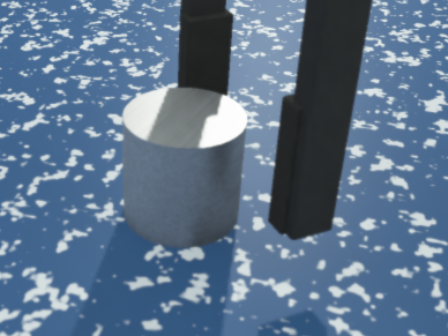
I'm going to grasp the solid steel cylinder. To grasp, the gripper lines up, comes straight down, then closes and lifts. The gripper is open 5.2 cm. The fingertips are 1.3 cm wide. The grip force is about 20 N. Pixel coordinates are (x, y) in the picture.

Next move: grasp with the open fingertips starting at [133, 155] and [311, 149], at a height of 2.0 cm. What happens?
A finger hits the solid steel cylinder on the way in.
